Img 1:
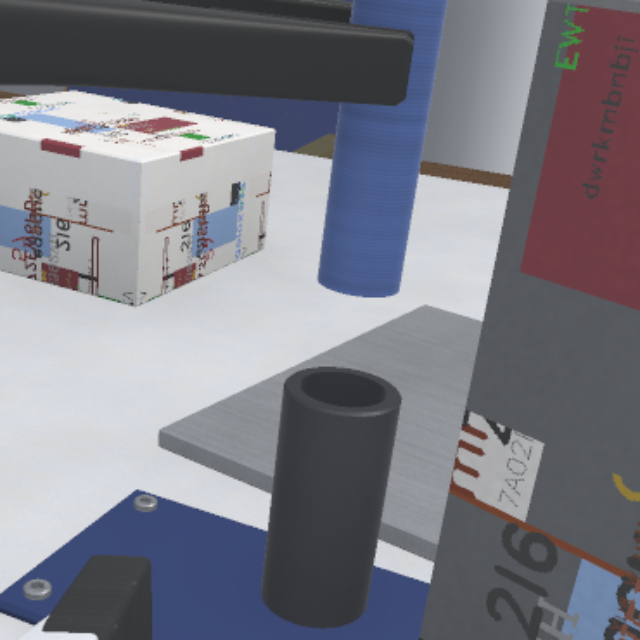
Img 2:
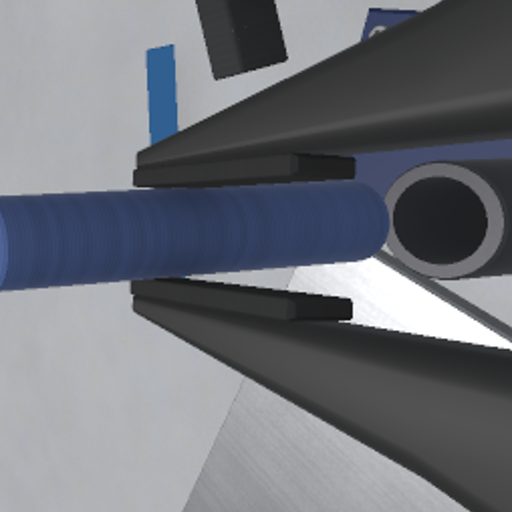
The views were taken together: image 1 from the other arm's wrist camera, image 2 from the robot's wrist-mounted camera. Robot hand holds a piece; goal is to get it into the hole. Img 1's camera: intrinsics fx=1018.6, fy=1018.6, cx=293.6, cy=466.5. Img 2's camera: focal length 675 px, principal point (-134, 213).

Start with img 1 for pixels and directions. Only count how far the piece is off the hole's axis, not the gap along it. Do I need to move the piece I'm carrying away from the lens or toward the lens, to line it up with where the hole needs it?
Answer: I need to move it away from the lens.
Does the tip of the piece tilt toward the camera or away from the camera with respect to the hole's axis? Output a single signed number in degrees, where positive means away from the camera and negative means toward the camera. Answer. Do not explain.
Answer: 0
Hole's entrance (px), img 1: (343, 388)
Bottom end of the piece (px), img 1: (358, 284)
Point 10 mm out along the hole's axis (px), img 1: (351, 326)
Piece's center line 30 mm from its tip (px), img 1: (391, 60)
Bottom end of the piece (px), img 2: (349, 220)
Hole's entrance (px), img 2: (437, 220)
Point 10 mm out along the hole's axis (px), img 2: (385, 224)
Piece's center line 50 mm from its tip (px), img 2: (32, 241)
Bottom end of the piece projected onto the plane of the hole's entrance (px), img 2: (436, 215)
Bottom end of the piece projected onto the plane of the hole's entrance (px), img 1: (343, 390)
